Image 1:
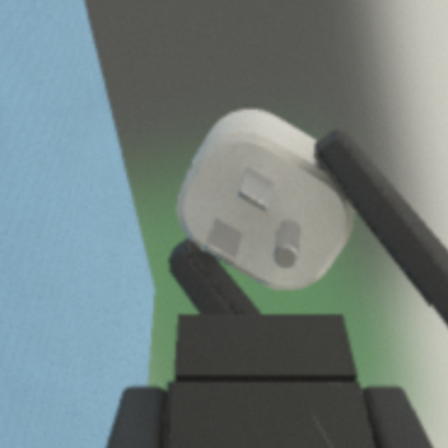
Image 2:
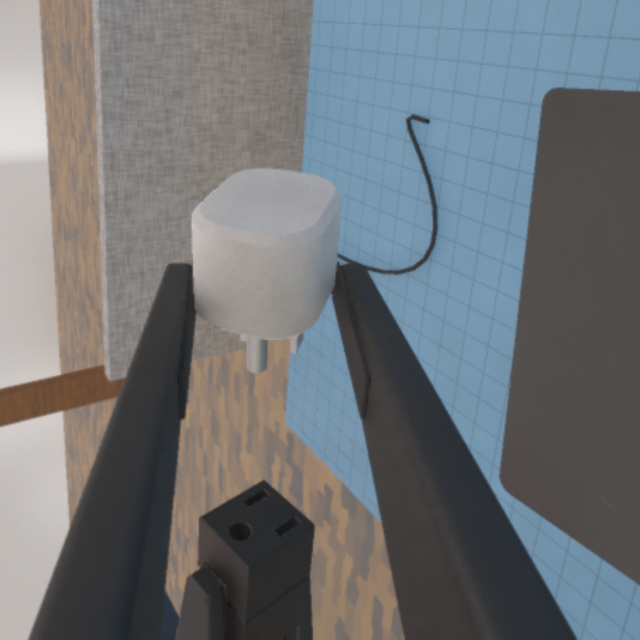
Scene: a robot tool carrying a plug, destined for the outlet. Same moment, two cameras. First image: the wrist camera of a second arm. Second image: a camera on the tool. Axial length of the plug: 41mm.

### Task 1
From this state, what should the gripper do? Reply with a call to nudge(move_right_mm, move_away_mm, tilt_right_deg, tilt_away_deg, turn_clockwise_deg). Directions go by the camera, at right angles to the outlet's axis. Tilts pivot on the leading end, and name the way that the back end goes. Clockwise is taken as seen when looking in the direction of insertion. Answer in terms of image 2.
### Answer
nudge(0.8, 2.1, 2, 7, 30)
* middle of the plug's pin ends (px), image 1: [259, 242]
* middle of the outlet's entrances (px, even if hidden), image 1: [259, 377]
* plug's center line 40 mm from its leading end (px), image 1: [270, 183]
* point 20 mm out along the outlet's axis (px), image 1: [254, 316]
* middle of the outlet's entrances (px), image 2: [257, 519]
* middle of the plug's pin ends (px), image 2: [265, 353]
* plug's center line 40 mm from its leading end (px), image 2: [269, 201]
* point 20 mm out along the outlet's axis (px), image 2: [261, 460]
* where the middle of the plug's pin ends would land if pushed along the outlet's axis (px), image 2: [253, 525]
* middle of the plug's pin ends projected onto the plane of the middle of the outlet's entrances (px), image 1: [273, 383]
